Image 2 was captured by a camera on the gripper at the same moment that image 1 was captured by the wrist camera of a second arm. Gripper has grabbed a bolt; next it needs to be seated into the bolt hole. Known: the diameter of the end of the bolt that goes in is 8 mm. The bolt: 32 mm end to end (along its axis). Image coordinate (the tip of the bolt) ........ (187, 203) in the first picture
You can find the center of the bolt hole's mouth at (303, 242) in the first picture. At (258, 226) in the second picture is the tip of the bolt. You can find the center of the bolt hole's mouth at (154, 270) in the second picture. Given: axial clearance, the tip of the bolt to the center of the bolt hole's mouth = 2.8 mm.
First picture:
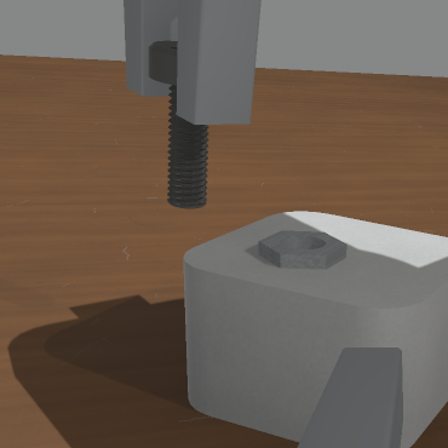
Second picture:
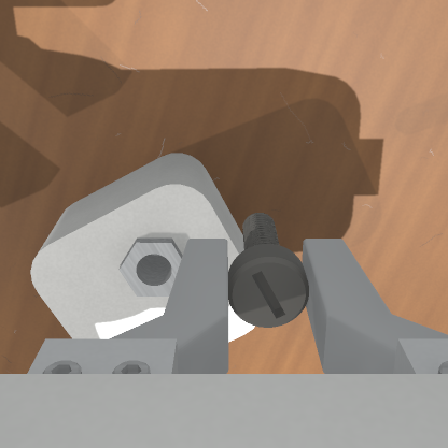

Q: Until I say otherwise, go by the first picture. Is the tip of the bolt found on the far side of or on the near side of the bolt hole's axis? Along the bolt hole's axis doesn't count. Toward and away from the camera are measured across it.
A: Far side
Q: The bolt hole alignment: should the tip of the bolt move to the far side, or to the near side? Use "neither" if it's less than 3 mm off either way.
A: Near side
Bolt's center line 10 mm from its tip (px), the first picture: (188, 156)
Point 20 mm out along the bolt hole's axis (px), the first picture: (305, 142)
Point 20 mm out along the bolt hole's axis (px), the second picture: (148, 312)
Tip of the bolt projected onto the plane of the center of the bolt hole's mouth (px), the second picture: (257, 222)
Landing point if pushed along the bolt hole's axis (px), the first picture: (187, 216)
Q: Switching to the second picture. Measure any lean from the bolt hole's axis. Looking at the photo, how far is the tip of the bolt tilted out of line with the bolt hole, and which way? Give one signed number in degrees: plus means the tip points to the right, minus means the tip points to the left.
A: 4°
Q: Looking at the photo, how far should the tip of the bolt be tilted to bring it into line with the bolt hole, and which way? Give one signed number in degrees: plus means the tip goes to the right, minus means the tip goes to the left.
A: -4°
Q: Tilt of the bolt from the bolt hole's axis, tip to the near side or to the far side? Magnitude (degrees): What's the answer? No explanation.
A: 1° to the near side
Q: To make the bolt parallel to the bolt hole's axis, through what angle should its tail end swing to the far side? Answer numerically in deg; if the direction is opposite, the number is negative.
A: -1
